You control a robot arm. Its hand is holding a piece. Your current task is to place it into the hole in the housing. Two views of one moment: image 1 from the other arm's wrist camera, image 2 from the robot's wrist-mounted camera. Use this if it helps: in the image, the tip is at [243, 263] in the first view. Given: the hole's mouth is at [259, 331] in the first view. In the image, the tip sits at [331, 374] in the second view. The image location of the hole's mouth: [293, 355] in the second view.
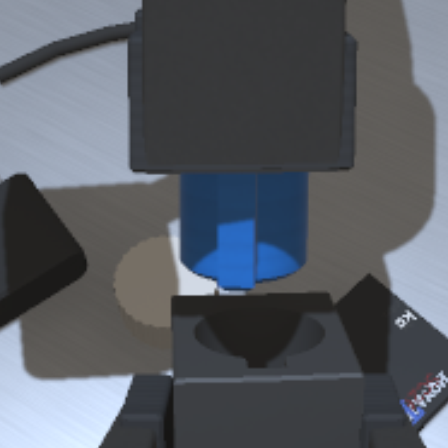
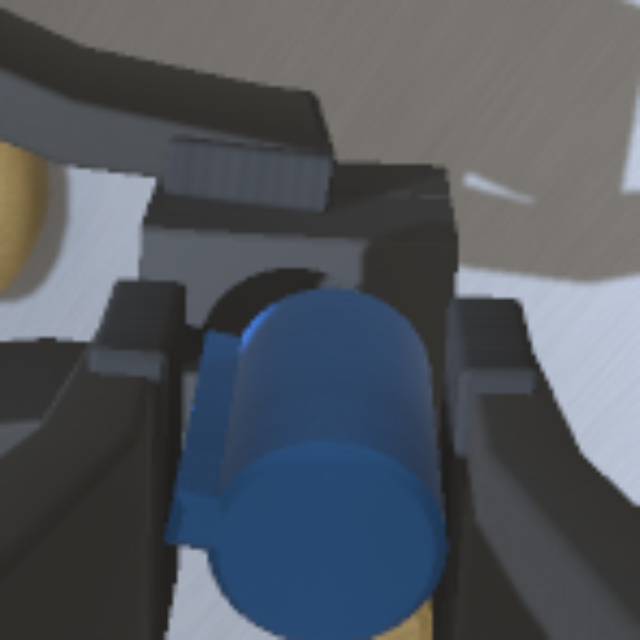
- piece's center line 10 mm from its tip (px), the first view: [243, 184]
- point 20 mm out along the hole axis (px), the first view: [260, 172]
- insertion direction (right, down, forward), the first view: [-0.01, 1.00, 0.09]
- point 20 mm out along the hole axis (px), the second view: [285, 456]
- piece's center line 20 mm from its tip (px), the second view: [327, 483]
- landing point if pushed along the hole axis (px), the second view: [332, 338]
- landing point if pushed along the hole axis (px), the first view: [243, 322]
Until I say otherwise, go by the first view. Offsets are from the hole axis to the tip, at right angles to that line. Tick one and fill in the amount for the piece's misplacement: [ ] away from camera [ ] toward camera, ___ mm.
Away from camera, 2.9 mm
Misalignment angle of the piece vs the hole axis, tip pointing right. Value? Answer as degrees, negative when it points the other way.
0.0
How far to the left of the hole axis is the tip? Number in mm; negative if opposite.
2.0
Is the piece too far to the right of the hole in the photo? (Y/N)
N
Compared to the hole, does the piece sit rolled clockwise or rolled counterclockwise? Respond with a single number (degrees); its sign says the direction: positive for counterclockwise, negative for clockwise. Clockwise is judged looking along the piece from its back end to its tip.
-8.8
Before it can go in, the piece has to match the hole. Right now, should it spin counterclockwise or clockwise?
counterclockwise
